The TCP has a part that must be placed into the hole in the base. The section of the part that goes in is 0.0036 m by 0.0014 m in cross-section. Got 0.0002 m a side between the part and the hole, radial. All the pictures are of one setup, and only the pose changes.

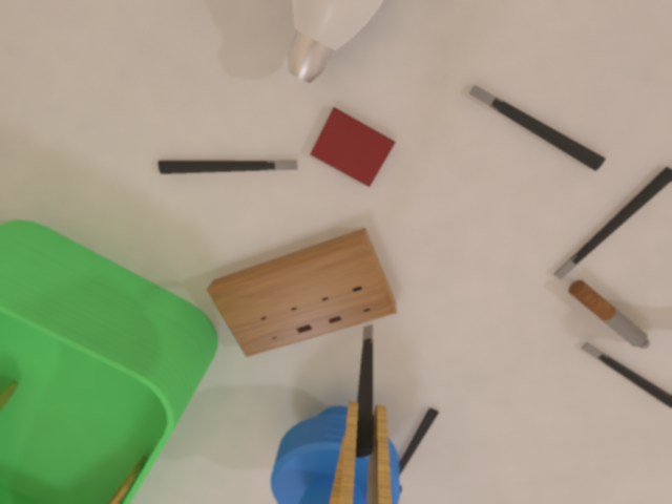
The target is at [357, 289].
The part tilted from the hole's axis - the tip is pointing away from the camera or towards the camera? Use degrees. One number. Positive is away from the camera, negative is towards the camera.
1

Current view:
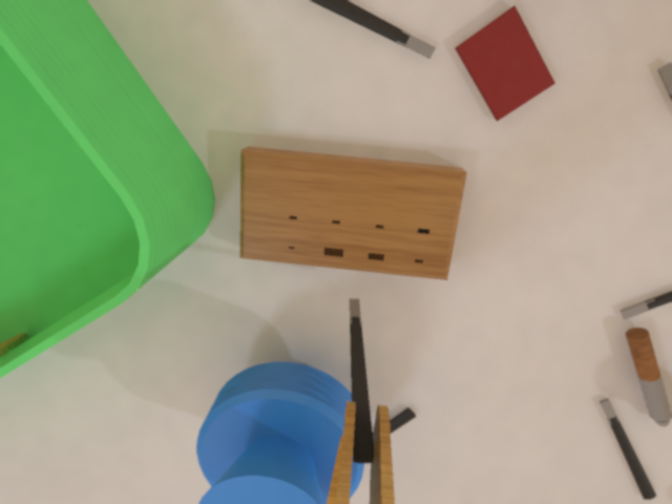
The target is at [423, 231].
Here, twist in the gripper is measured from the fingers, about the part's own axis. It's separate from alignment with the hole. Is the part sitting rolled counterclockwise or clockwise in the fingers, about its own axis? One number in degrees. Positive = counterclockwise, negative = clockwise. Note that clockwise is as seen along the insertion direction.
-1
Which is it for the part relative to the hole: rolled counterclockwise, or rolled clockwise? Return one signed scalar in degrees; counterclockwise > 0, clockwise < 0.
0
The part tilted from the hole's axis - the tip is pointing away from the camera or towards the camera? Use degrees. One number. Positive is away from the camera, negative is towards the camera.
-19

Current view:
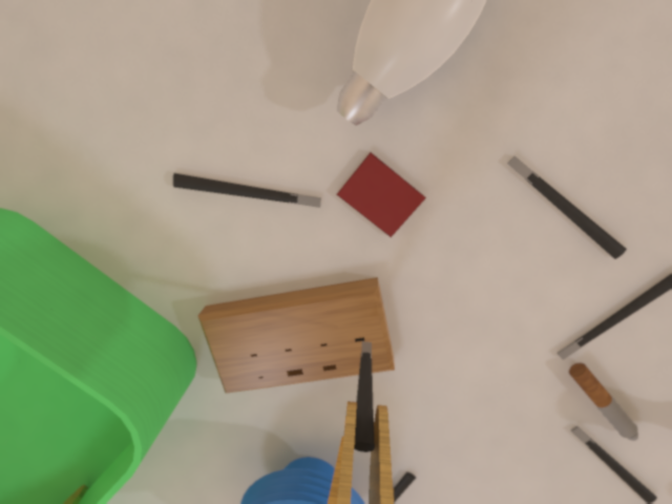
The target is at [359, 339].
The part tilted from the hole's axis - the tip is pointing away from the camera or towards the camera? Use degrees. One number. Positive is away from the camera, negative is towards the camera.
6

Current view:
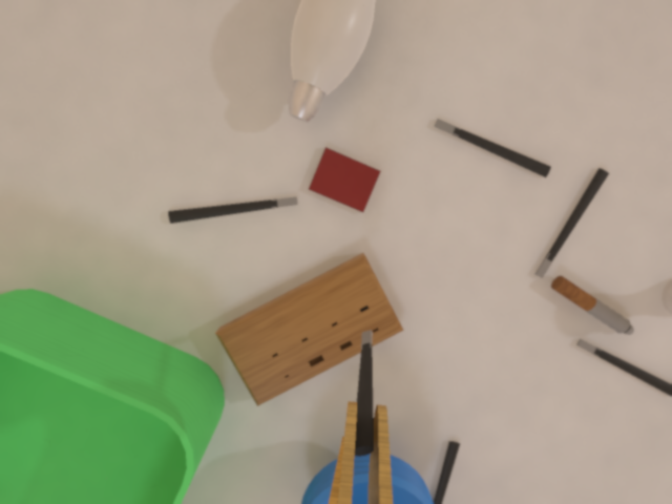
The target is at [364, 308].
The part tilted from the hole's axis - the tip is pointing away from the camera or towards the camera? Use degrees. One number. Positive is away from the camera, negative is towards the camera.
-11

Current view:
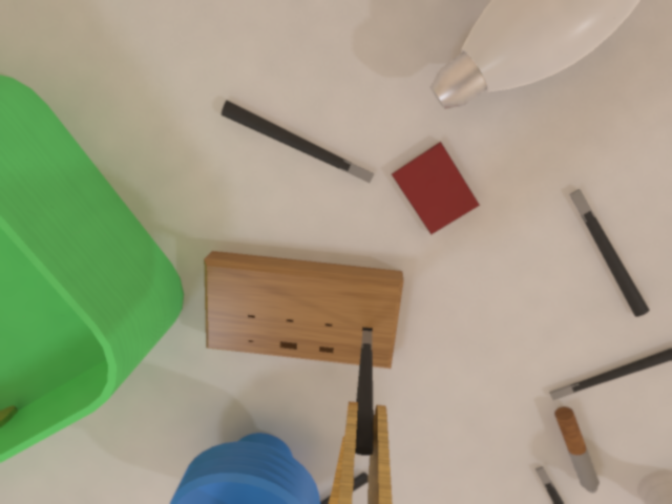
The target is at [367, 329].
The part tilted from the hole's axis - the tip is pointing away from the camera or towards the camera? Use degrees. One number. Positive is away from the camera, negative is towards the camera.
0

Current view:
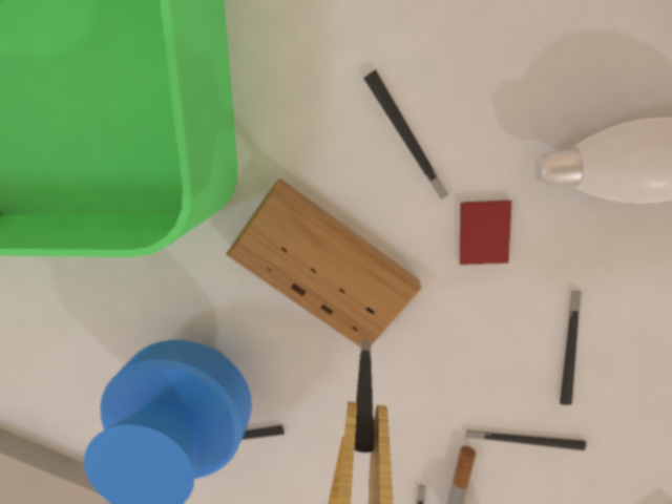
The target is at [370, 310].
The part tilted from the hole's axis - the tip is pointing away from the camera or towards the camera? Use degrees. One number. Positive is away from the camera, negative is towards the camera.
2

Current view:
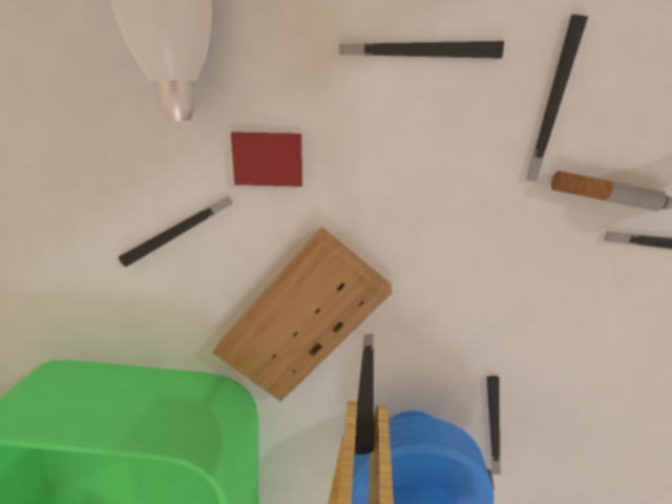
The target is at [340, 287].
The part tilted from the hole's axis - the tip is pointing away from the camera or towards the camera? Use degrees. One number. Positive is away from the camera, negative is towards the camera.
2

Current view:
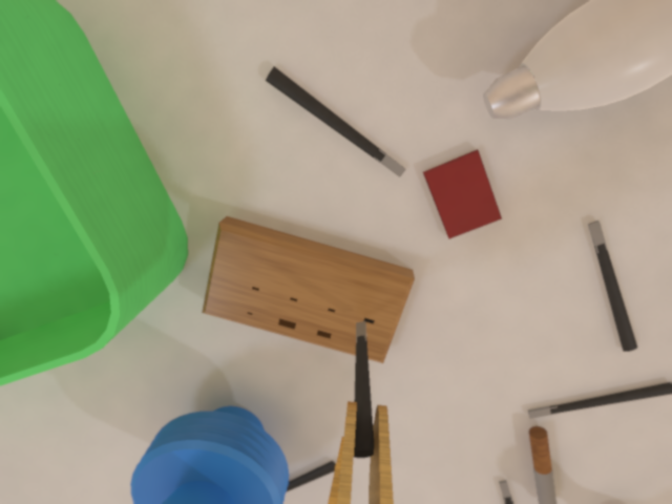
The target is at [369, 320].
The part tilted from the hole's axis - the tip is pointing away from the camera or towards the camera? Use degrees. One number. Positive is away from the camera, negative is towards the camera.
-5
